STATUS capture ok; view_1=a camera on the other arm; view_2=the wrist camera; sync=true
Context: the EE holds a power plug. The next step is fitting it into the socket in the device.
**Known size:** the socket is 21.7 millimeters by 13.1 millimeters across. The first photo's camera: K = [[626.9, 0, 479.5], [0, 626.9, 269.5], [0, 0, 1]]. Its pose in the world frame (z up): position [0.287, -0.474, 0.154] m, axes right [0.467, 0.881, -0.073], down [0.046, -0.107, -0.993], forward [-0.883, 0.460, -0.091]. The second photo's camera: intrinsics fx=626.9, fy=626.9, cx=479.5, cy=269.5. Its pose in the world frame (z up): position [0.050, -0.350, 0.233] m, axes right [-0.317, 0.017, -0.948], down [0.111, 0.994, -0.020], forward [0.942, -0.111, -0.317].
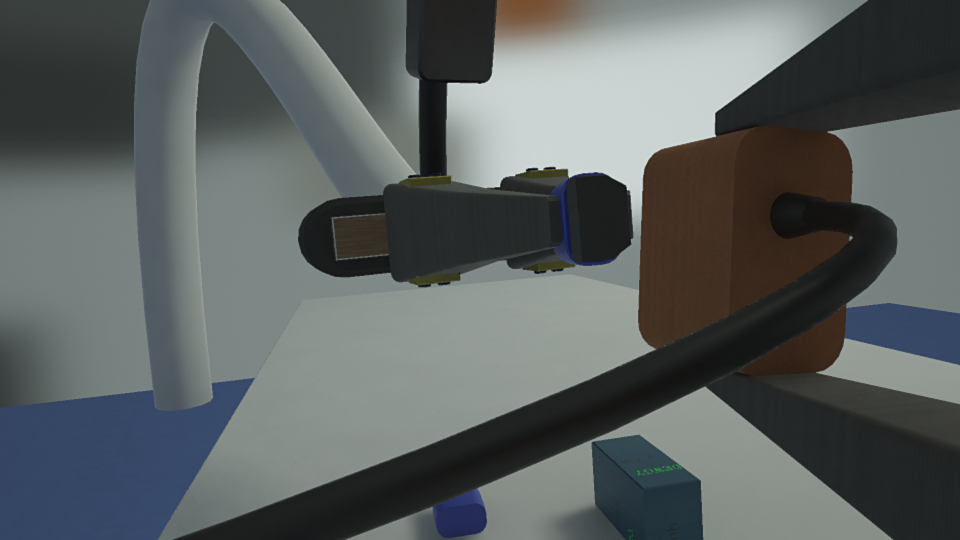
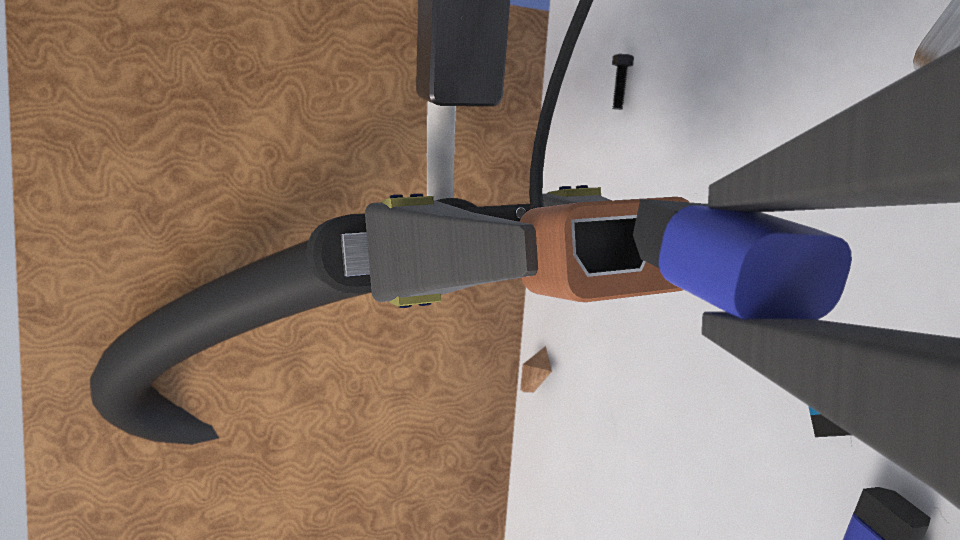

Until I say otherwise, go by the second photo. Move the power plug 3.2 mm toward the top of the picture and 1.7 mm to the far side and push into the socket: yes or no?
No. That move goes the wrong way. Swing the power plug's rear end 15 deg toward the top of the picture, pivoting on its tip. Turn it 7 deg counterclockwise, as seen from its rear end. Shift the power plug 3.2 mm toward the bottom of the picture and 1.7 mm to the far side. Then push it straight in.
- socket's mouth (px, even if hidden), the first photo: (685, 220)
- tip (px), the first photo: (604, 217)
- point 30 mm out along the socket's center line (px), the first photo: (611, 223)
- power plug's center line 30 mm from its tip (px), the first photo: (577, 221)
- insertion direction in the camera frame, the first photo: [0.33, 0.05, -0.94]
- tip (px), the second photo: (675, 231)
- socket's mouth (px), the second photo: (613, 245)
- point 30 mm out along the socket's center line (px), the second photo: (688, 245)
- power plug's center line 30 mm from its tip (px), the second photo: (783, 274)
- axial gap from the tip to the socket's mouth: 27.8 mm
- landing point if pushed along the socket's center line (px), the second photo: (607, 233)
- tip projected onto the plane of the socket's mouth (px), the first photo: (672, 212)
